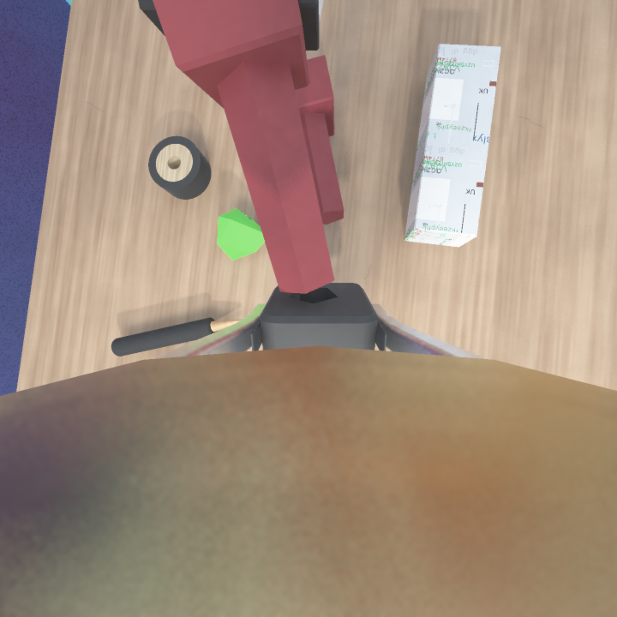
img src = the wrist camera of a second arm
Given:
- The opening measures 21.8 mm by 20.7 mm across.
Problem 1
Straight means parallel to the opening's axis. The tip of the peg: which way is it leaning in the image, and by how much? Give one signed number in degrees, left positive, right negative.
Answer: -13°

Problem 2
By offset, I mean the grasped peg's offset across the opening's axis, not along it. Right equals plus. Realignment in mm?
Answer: 2.2 mm

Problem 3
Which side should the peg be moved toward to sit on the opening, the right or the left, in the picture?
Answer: right

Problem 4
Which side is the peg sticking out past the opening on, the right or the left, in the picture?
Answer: left

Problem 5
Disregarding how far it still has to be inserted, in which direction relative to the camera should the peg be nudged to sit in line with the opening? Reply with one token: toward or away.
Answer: away

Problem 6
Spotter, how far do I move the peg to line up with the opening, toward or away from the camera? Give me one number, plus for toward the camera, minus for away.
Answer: -10.8 mm
